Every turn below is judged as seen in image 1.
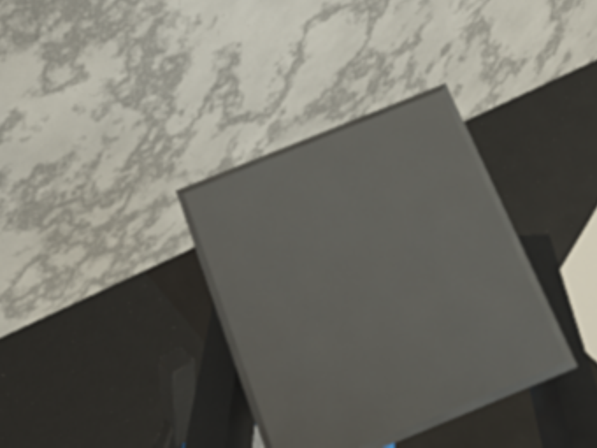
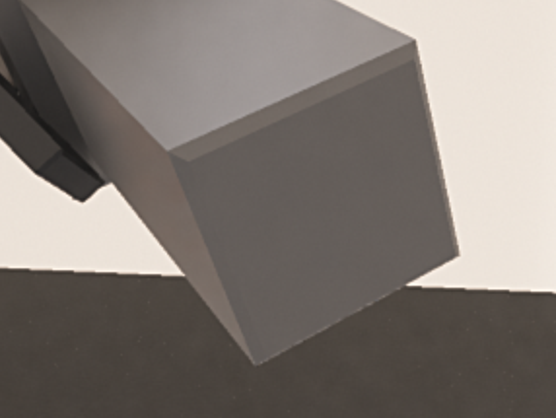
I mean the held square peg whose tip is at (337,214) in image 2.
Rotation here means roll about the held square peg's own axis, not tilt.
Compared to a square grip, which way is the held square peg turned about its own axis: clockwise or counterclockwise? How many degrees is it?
Counterclockwise, 20°
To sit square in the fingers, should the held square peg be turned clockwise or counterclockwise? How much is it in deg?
Clockwise, 20°
